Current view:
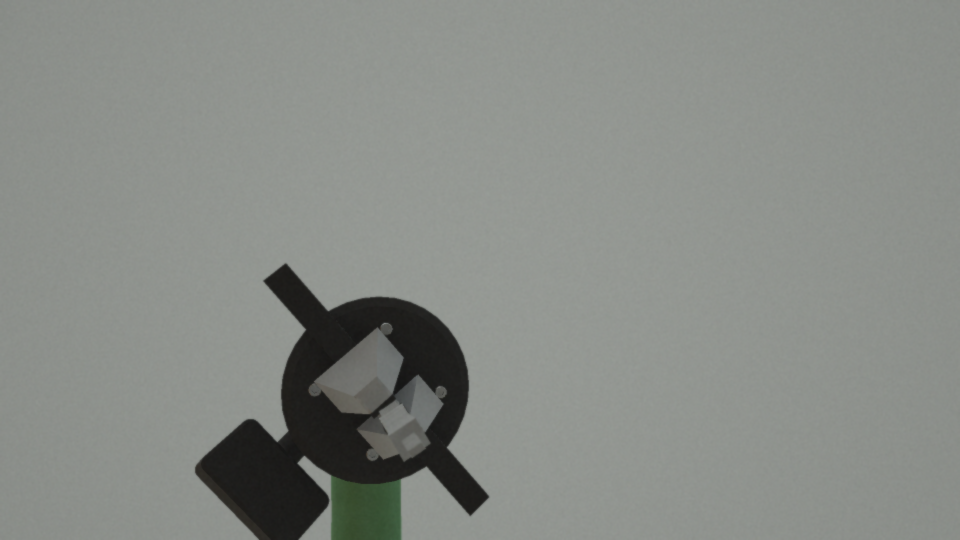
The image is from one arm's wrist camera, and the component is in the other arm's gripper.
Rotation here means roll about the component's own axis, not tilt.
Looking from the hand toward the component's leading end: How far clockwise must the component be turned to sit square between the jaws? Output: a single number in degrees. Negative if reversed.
10

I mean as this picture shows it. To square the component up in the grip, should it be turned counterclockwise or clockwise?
counterclockwise

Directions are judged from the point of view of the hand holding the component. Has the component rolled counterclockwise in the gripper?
yes

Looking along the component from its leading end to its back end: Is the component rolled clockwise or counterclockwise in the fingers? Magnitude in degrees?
clockwise, 10°
